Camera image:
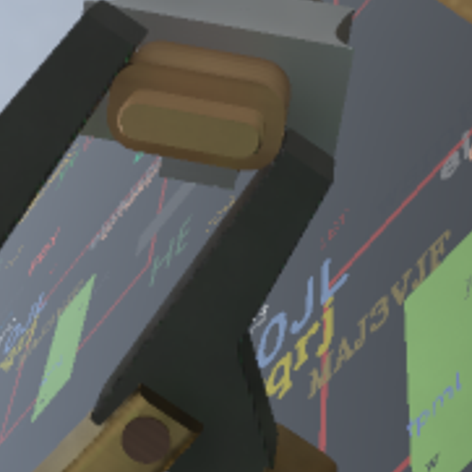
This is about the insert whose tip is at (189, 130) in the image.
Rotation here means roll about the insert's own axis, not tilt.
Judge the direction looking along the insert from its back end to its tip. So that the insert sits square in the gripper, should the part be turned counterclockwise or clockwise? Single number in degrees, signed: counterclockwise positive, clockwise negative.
25

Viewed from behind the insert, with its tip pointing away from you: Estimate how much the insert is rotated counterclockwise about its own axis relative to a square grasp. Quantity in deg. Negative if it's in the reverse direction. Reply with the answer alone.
-25

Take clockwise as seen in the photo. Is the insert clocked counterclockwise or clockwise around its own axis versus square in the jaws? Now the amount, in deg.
25 degrees counterclockwise

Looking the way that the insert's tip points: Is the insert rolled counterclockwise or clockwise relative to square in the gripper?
Clockwise
